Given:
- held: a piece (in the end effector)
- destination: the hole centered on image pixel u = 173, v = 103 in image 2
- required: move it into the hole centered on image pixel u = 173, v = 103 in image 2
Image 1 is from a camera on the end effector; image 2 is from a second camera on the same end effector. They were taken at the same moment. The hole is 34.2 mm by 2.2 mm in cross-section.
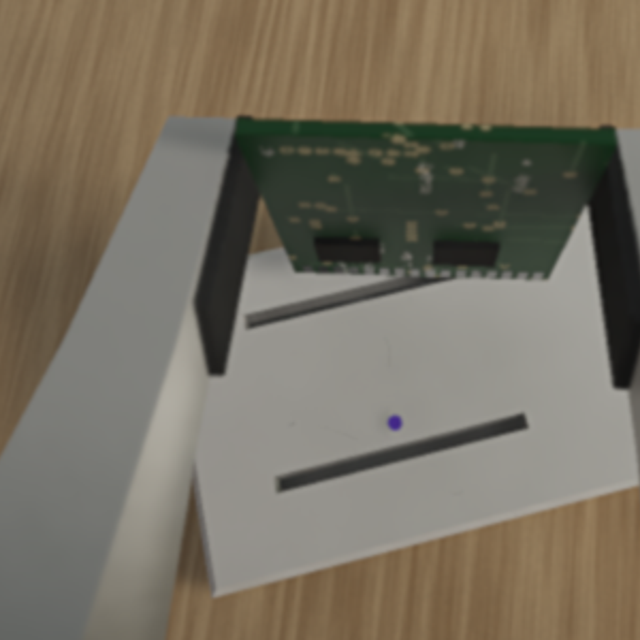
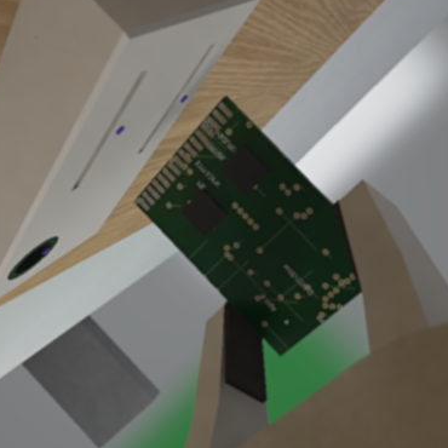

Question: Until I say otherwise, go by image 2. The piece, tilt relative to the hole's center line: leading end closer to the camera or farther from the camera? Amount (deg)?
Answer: 0.0 degrees
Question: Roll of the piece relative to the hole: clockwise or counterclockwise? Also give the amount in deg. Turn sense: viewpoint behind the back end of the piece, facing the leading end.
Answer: clockwise, 15.7 degrees
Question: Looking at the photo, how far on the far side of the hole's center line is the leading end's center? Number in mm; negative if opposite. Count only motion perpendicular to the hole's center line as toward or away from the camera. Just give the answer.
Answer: 4.4
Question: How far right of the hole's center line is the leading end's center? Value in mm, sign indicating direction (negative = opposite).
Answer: -6.6
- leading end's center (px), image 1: (421, 271)
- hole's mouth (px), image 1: (364, 293)
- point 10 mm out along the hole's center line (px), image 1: (361, 275)
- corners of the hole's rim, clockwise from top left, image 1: (242, 315), (481, 257), (485, 271), (245, 330)
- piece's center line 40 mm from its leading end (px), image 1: (424, 167)
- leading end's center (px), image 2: (177, 151)
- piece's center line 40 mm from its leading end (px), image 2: (303, 282)
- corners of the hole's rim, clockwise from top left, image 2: (210, 44), (216, 42), (142, 151), (136, 154)
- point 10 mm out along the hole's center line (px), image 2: (205, 136)
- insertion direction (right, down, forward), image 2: [-0.69, -0.72, 0.06]
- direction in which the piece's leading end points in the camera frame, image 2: [-0.69, -0.72, 0.06]
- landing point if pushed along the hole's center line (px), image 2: (155, 128)
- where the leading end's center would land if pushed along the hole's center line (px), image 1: (420, 284)
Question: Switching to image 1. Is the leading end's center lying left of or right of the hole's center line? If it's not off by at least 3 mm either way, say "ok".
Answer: right
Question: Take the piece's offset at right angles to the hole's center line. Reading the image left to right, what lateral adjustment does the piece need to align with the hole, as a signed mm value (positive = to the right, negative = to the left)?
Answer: -7.8 mm
